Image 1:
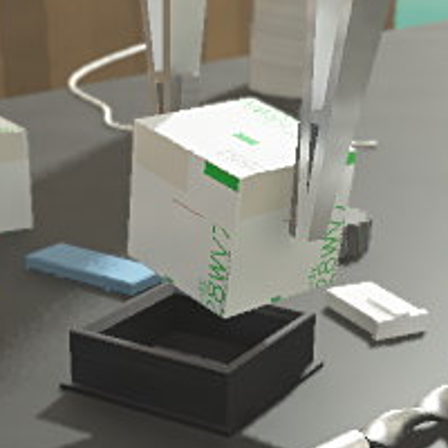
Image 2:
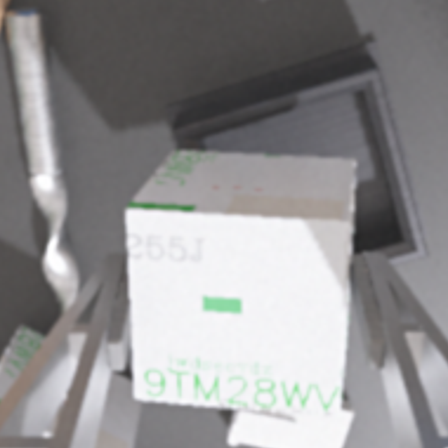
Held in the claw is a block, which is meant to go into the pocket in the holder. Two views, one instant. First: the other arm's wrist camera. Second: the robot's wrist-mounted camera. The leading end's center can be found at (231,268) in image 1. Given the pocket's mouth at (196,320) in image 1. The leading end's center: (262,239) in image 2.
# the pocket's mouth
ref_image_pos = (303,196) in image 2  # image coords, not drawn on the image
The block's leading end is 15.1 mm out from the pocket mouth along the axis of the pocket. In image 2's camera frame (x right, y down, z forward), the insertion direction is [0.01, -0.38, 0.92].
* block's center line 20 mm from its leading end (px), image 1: (240,188)

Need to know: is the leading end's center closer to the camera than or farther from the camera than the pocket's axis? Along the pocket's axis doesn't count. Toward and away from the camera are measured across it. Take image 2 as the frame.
farther

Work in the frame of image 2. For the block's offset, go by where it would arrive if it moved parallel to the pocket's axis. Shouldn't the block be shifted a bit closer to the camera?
Yes
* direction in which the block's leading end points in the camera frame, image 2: [0.16, -0.35, 0.92]
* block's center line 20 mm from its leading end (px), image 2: (246,283)
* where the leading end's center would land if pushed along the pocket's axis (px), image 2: (261,209)
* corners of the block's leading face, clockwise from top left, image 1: (127,255), (237,225), (334,282), (224,319)
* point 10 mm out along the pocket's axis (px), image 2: (306,214)
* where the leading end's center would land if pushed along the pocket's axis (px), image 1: (230,328)
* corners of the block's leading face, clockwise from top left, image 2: (173,150), (355,158), (347,324), (177,311)

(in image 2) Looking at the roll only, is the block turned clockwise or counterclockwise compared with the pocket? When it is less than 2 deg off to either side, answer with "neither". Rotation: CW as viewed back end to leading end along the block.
clockwise

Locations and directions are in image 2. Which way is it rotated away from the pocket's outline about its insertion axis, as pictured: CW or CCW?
CW

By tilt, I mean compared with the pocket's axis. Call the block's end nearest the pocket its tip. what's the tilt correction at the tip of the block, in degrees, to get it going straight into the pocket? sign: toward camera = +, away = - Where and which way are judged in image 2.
+3°

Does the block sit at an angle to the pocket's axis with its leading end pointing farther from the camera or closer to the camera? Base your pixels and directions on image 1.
farther

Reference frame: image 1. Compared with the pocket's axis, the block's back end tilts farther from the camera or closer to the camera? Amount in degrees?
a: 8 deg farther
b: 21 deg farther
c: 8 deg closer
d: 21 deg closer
c
